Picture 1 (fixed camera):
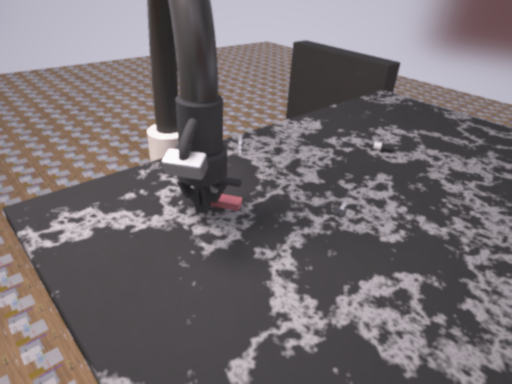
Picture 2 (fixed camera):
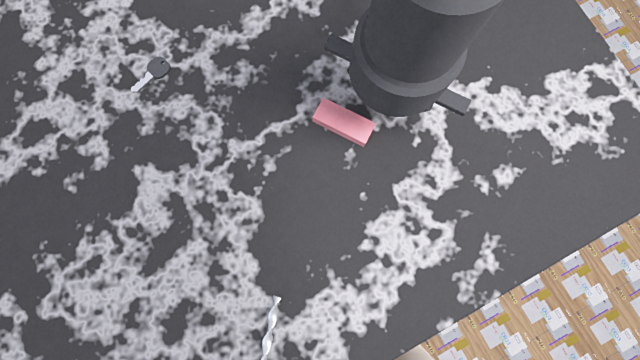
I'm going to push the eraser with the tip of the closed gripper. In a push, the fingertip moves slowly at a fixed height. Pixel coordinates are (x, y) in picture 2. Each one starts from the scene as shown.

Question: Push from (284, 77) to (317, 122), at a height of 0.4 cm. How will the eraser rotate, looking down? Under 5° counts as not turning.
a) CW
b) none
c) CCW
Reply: c

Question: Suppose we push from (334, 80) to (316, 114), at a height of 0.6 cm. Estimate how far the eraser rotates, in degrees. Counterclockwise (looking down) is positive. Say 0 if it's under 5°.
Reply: 38

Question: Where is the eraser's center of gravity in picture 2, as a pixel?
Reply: (343, 122)

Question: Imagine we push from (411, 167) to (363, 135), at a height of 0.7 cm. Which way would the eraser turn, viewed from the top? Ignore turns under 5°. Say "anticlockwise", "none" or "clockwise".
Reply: none

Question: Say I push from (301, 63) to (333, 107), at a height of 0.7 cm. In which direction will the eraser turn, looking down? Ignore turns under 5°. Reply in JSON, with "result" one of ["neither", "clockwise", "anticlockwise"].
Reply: {"result": "anticlockwise"}

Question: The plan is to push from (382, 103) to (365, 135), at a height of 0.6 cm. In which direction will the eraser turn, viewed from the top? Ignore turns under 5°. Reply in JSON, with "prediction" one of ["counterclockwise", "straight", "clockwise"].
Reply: {"prediction": "clockwise"}

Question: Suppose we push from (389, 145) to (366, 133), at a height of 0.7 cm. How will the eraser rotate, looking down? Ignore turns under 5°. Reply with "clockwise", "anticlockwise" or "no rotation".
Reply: no rotation

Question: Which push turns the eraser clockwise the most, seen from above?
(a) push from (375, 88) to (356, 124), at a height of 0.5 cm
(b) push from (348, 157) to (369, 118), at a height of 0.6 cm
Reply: (a)

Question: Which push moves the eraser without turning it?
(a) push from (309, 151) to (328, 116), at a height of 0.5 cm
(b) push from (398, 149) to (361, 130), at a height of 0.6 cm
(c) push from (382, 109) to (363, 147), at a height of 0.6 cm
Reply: (b)
